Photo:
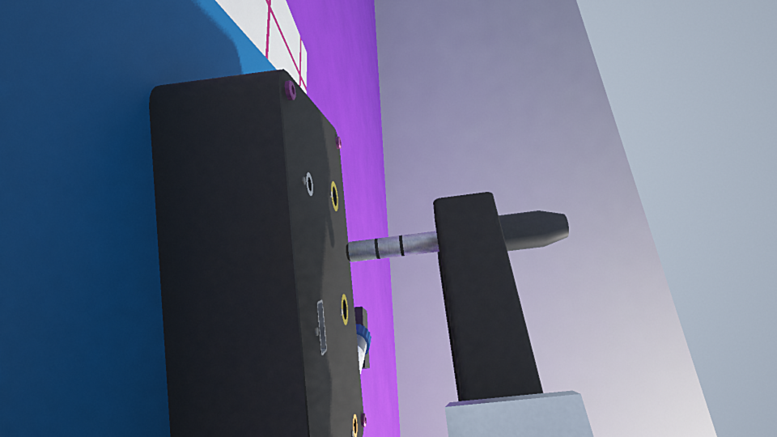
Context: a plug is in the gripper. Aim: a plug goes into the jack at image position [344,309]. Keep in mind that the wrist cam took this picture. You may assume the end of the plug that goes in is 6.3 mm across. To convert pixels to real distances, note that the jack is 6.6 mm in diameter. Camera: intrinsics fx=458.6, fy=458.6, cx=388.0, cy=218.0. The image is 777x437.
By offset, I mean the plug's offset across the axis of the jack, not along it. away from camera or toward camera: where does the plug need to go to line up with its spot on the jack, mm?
away from camera, 9 mm

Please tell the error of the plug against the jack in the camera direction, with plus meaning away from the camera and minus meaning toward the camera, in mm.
-9 mm

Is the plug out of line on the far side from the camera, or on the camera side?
On the camera side, 9 mm.

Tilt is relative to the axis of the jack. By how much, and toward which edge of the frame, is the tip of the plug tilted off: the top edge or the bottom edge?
2° toward the bottom edge

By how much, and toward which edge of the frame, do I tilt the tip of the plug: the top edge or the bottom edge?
2° toward the top edge

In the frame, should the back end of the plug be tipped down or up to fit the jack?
down

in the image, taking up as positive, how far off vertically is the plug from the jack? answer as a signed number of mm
+18 mm

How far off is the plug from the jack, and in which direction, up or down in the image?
18 mm up
